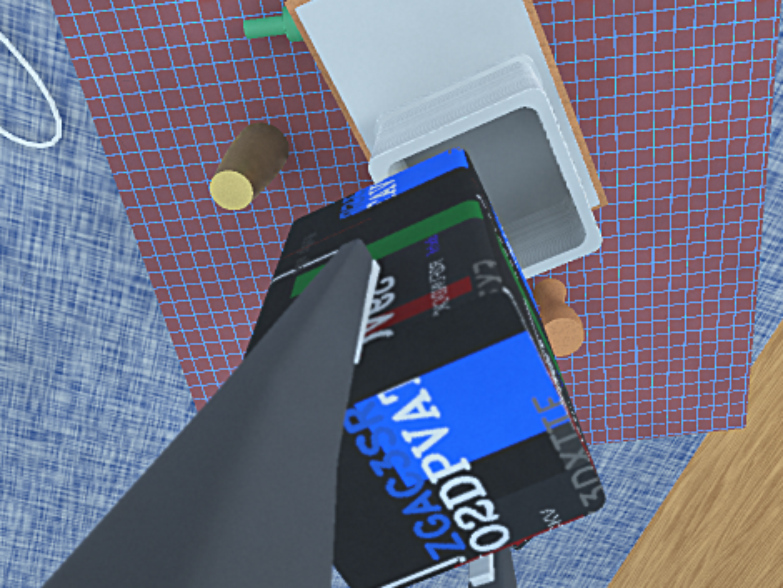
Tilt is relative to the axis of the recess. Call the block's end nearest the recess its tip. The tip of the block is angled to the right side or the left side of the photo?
It is angled to the left side.
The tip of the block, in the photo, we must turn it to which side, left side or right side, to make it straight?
right
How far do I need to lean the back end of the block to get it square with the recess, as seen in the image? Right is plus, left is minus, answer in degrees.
-3°
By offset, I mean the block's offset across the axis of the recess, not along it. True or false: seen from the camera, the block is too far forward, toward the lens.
True
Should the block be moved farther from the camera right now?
Yes
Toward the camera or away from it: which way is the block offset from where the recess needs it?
Toward
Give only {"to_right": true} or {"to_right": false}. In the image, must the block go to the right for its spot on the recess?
{"to_right": true}
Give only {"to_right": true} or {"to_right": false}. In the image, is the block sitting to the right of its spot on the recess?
{"to_right": false}
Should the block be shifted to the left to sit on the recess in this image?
No
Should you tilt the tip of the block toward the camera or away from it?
toward
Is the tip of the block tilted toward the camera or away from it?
away
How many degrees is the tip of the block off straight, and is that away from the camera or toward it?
2°, away from the camera
